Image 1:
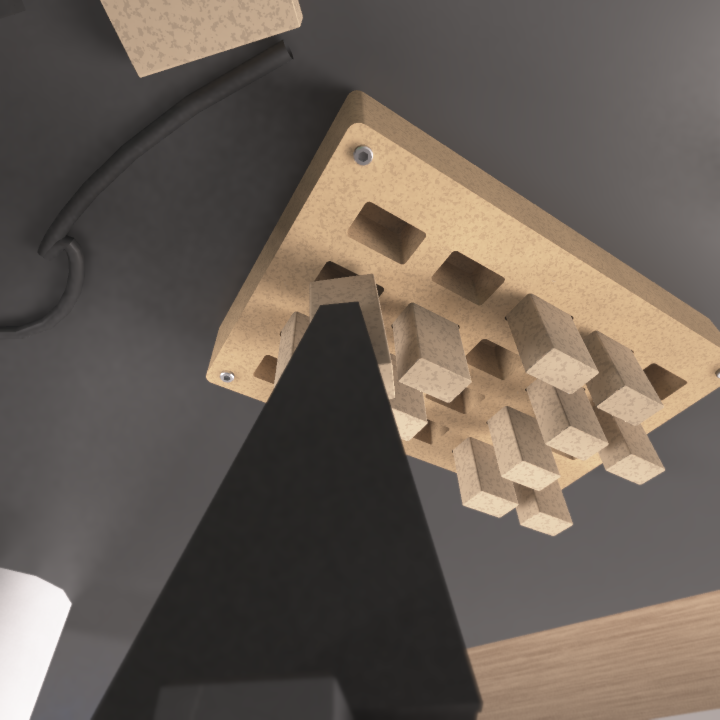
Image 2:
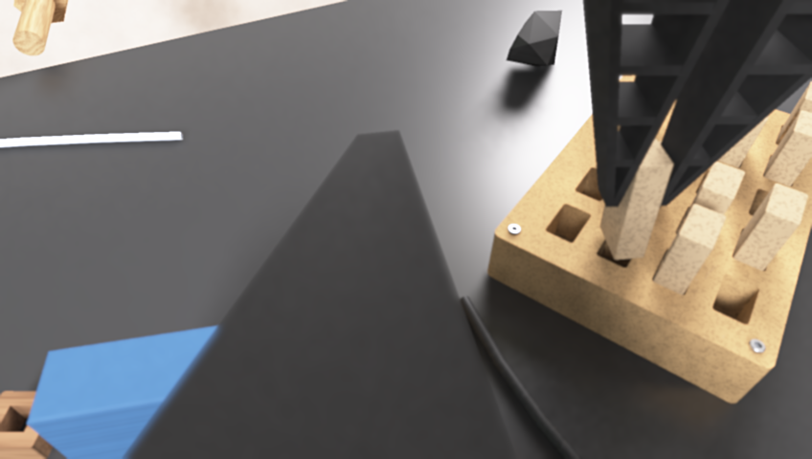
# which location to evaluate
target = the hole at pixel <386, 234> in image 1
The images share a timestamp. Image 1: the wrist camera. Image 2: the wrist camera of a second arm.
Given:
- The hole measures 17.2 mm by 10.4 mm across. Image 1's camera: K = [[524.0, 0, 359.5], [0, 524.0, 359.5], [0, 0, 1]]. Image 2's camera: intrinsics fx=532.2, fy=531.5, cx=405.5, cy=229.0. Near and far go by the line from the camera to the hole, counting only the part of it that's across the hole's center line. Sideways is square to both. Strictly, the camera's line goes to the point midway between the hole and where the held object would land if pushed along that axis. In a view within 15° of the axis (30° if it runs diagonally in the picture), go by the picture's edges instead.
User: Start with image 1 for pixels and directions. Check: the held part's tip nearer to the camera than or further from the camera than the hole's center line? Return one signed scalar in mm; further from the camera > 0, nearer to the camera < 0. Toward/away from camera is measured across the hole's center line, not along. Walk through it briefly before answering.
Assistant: Image 1: tip at [343, 293], hole at [386, 234]
Image 2: tip at [621, 241], hole at [568, 222]
Let g be the gap along the axis, d the offset away from image 1's camera, and s the offset to the right in image 1
s ≈ -11.2 mm
In image 1 it looks 13.3 mm out along the axis: 0.5 g + 0.86 d + 0.07 s = 13.3
In image 2 it looks -0.8 mm out along the axis: 0.73 g + 0.26 d + 0.63 s = -0.8
Solving: g = 3.5 mm, d = 14.4 mm
Answer: 14.4
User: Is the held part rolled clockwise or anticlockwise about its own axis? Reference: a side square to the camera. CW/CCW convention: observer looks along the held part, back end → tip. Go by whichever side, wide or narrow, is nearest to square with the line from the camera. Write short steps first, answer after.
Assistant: Across its tip, its midline runs from [312, 298] to [375, 289]
Square to the camera, that would run from [312, 296] to [375, 290]
So it's rolled about 3° anticlockwise
Answer: Anticlockwise
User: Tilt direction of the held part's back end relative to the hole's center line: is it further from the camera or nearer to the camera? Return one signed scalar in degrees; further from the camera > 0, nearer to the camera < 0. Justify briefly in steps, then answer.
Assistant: If it were straight, the held part would be seen about 36° from end-on
It's seen about 31° from end-on
Its back end leans 36 - 31 = 5° nearer to the camera, so its tip points further from the camera
Answer: -5
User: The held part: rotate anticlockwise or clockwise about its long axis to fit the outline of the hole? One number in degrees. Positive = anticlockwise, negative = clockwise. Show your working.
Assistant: Across its tip, its midline runs from [312, 298] to [375, 289]
Matched to the hole, that would run from [315, 280] to [371, 306]
So it's rolled about 38° anticlockwise
Answer: -38
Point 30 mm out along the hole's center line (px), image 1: [394, 311]
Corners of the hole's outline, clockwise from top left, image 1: [367, 199], [428, 234], [403, 265], [344, 234]
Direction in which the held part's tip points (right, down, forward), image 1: [-0.08, -0.61, 0.79]
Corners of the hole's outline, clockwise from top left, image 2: [564, 202], [592, 214], [572, 243], [544, 230]
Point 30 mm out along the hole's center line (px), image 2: [591, 155]
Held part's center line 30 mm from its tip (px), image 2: [640, 167]
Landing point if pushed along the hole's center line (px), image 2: [618, 247]
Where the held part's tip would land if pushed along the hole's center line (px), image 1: [344, 286]
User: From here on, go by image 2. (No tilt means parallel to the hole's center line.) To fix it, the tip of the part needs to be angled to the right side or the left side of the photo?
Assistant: It needs to be angled to the left side.
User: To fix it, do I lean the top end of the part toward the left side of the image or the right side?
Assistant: Right side
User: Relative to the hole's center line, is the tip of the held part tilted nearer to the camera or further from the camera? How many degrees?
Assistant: Nearer, 1°
